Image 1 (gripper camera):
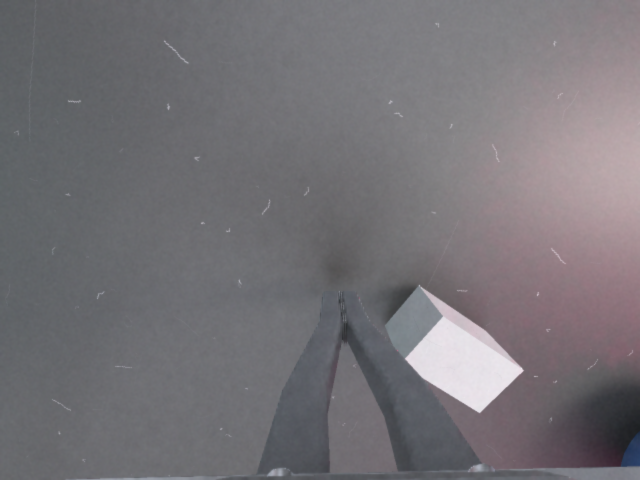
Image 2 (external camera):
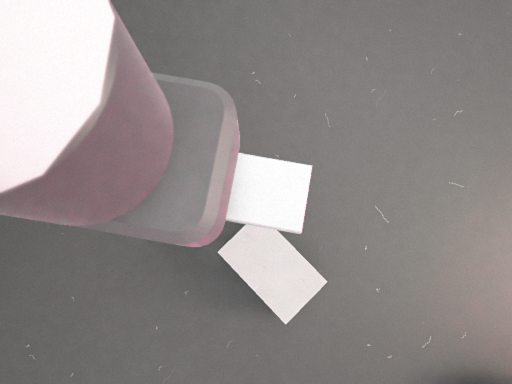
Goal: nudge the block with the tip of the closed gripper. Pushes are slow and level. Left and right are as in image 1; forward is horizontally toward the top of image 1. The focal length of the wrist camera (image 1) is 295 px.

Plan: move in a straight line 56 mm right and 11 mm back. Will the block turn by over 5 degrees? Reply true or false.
true
